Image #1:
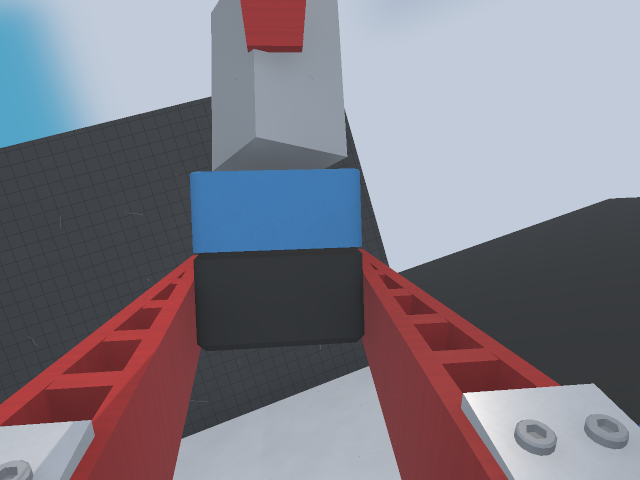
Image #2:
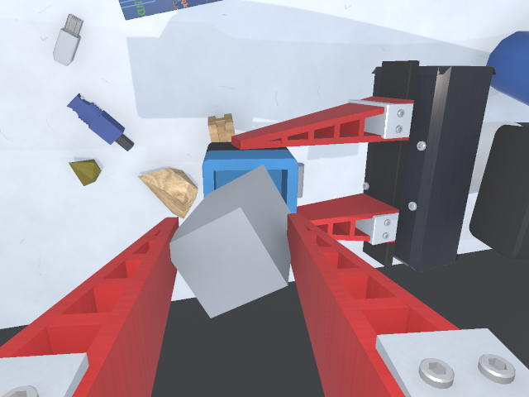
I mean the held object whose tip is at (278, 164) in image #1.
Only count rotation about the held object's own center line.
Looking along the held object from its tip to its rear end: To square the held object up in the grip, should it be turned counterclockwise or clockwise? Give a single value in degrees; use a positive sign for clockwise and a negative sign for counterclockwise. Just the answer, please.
-30

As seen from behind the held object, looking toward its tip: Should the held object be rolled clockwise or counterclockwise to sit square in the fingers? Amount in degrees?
30° clockwise
